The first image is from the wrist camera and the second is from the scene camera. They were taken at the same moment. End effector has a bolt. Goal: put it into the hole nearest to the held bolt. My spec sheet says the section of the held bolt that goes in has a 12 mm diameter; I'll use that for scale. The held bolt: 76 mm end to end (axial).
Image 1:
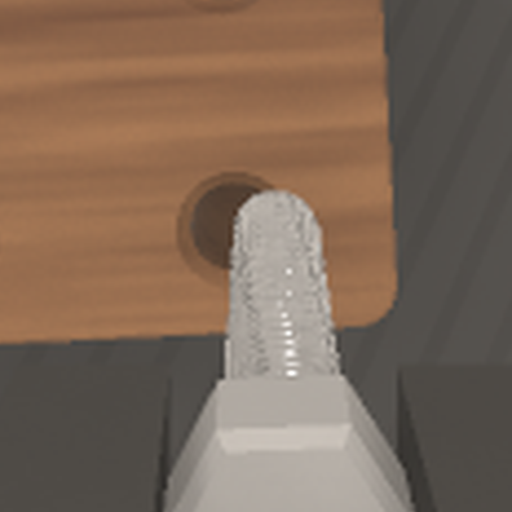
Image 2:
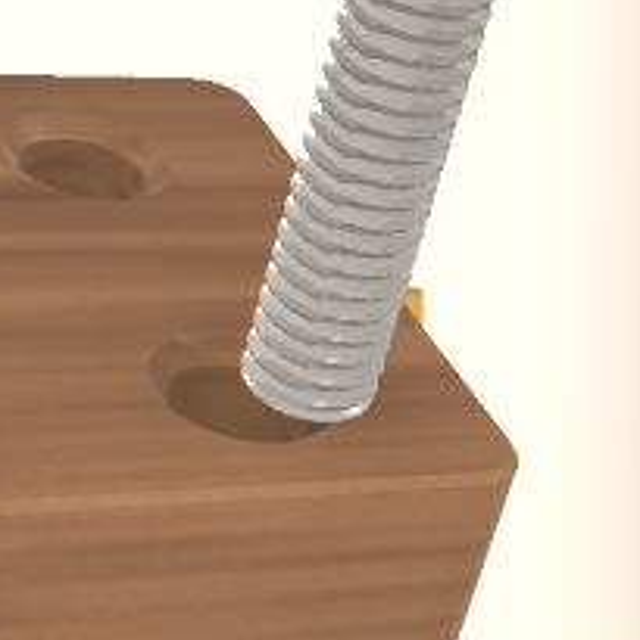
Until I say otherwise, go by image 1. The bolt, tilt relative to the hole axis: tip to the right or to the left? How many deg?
1° right
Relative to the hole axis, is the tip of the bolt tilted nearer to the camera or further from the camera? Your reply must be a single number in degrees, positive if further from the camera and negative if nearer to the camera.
-1
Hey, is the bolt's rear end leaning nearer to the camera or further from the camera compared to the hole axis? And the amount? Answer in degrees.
1° further
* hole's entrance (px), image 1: [234, 230]
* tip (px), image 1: [276, 232]
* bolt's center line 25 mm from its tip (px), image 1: [279, 302]
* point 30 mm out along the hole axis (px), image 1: [233, 312]
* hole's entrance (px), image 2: [242, 386]
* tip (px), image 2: [305, 384]
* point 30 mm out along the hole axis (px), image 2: [331, 74]
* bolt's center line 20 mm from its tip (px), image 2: [364, 184]
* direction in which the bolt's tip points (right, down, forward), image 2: [-0.25, 0.84, 0.49]
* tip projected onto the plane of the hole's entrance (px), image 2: [305, 386]
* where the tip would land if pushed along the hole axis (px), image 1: [276, 231]
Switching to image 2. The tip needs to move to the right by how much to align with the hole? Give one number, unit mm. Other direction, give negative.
-5.1
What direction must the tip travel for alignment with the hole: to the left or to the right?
left
